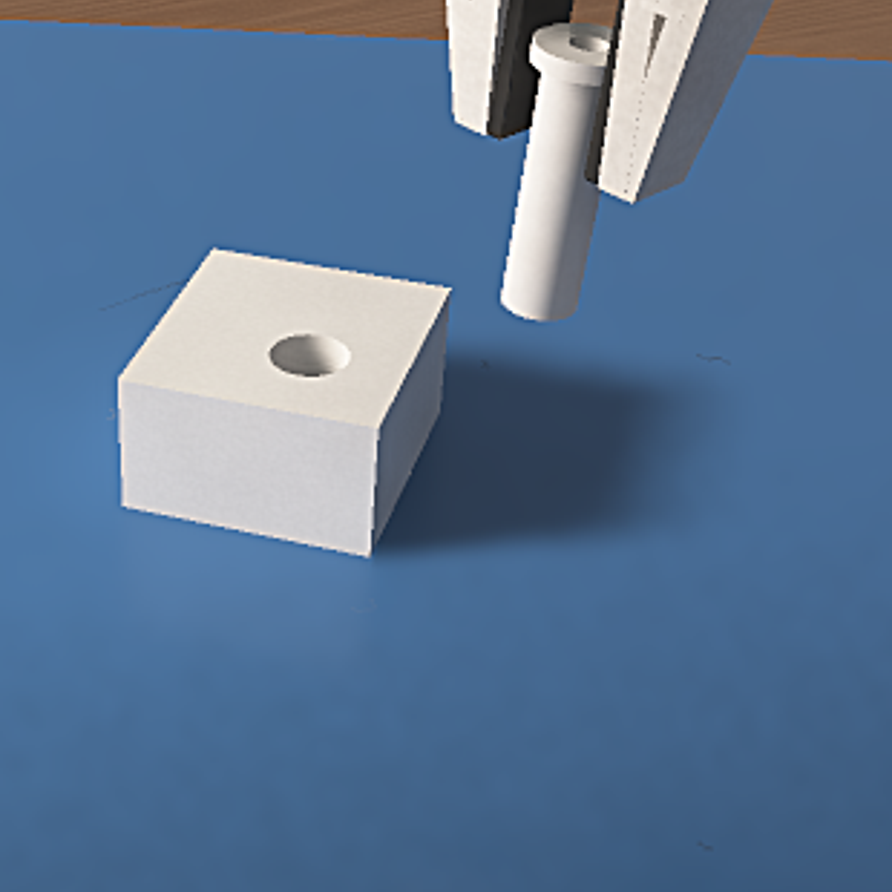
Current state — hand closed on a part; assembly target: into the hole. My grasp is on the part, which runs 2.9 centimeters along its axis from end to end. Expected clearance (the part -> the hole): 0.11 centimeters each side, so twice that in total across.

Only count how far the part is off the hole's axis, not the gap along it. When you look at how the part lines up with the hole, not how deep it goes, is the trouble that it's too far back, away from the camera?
No
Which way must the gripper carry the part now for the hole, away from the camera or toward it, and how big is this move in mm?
Away from the camera, 25.9 mm.
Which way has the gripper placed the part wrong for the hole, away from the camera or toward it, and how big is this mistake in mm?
Toward the camera, 25.9 mm.
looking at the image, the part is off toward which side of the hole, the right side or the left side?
the right side
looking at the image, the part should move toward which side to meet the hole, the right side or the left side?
the left side
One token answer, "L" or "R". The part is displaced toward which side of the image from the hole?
R
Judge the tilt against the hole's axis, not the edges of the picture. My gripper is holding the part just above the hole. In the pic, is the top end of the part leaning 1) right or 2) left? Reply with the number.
1
